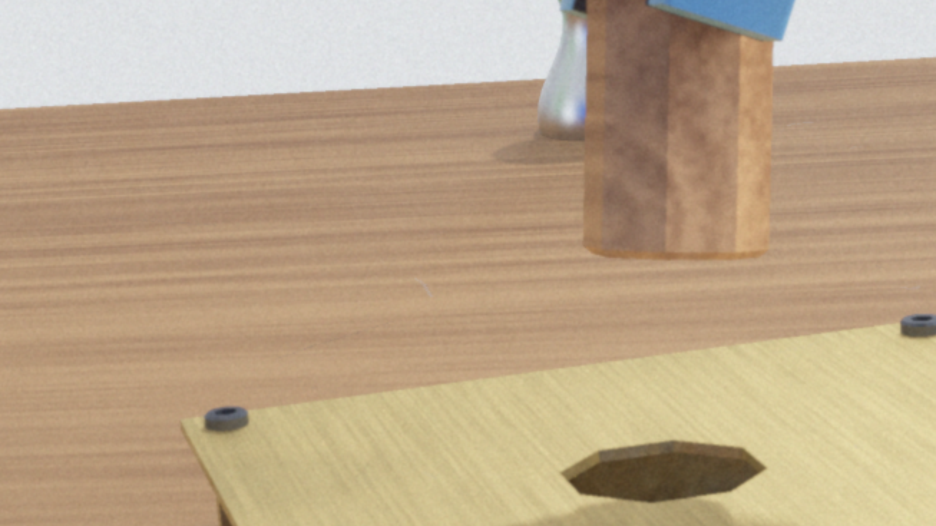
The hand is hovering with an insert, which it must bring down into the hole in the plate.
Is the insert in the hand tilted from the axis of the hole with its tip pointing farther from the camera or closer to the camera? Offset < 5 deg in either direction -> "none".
closer
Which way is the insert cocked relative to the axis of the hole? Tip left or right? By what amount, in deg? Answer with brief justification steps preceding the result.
Tip at (675, 255)
20 mm back along its center line: (678, 85)
If it were straight, that would be at (665, 88)
The difference has a component of 13.6 px right
At about 8.61 px/mm, that's 13.6 / 8.61 = 1.6 mm
Its upper end leans asin(1.6 / 20) = 5° that way, so its tip points left
So: left, 5 deg
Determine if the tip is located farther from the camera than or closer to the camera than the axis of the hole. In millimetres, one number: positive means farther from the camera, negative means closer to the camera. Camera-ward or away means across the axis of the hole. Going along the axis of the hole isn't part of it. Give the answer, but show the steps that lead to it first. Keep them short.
Tip at (675, 255), hole at (662, 470)
Gap along the axis ≈ 25.6 mm
Pushed straight in, it lands at (687, 462)
Its miss has a component of 6.8 px farther from the camera
Scale that way ≈ 2.49 px/mm
Offset = 6.8 / 2.49 = 2.7 mm
So: 2.7
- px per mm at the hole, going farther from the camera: 2.5
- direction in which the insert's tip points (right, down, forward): [-0.01, 1.00, 0.10]
